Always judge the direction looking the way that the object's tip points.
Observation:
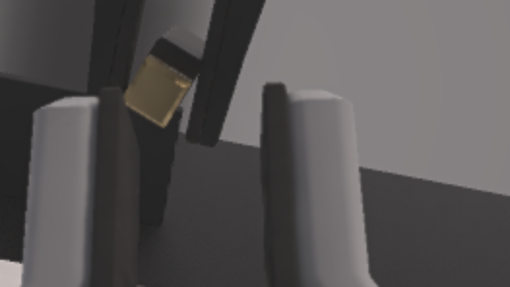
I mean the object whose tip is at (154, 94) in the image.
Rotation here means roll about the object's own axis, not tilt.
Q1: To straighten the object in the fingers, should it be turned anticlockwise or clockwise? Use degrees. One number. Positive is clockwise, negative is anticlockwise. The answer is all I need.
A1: +19.2
